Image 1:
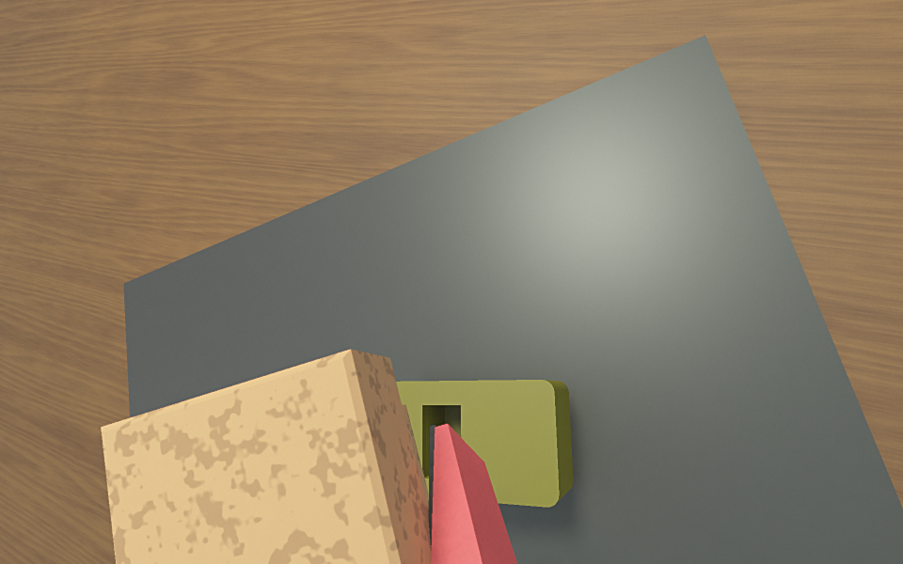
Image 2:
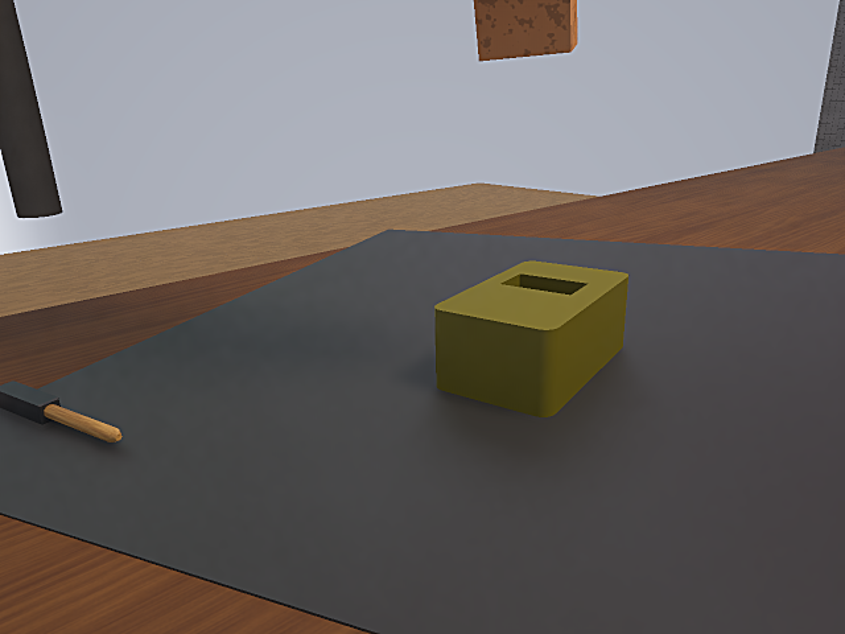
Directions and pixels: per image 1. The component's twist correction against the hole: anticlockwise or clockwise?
The twist correction is clockwise.

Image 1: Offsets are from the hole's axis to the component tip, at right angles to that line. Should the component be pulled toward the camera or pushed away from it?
pushed

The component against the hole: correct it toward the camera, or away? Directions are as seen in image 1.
away

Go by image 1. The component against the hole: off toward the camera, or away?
toward the camera

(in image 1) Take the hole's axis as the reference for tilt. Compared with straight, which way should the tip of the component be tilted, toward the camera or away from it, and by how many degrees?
Toward the camera, 12°

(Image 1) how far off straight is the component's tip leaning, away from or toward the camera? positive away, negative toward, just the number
+12°

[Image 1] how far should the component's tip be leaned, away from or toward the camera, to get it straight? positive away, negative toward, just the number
-12°
